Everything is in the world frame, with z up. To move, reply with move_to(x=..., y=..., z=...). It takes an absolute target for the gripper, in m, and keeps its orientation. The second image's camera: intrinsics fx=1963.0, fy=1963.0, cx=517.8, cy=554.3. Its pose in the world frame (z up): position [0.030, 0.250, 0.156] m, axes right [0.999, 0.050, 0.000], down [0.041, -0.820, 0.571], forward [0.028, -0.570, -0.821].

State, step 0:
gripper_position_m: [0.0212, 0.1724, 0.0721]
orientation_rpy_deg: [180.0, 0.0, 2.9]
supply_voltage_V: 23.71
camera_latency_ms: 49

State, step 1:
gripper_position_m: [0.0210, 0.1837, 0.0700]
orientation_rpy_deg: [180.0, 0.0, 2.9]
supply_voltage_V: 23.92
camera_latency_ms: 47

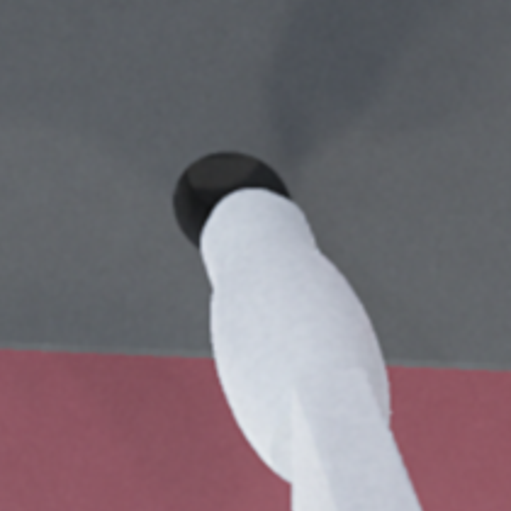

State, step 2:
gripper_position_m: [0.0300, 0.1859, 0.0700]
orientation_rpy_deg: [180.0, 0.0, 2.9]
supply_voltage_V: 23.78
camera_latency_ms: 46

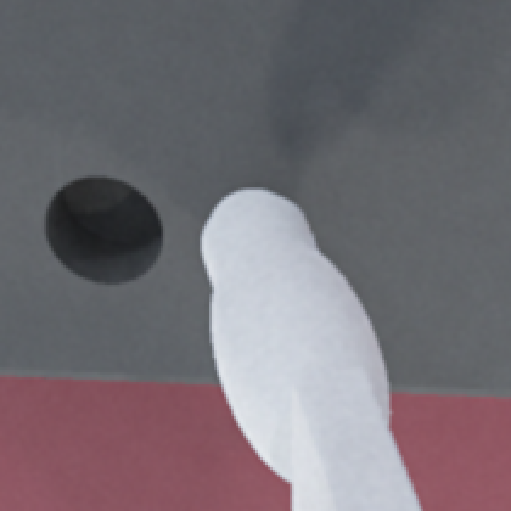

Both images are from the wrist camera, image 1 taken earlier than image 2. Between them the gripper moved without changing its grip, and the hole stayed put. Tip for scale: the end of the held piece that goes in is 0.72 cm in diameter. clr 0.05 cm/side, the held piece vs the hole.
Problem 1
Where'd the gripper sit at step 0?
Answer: [0.0212, 0.1724, 0.0721]
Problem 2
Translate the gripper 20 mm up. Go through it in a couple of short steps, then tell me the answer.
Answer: Now at [0.0300, 0.1859, 0.0700]
Move by [0.0000, 0.0000, 0.0200]
x: 0.0300 + 0.0000 = 0.0300
y: 0.1859 + 0.0000 = 0.1859
z: 0.0700 + 0.0200 = 0.0900
Answer: move_to(x=0.0300, y=0.1859, z=0.0900)
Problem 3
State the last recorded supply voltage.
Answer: 23.78 V
